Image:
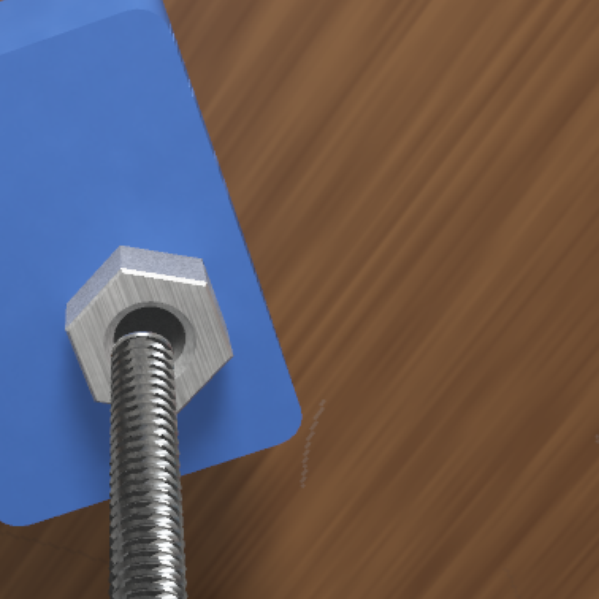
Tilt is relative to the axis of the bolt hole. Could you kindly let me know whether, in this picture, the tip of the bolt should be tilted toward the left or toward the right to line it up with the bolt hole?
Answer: The tip should be tilted toward the left.
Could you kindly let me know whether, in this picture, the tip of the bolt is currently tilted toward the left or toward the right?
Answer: The tip is tilted toward the right.
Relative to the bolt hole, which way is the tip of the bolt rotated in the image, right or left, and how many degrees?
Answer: Right, 3 degrees
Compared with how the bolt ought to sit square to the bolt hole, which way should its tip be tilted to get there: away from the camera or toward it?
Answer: Away from the camera
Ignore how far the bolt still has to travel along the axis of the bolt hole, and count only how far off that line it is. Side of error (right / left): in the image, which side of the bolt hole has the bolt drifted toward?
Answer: Left
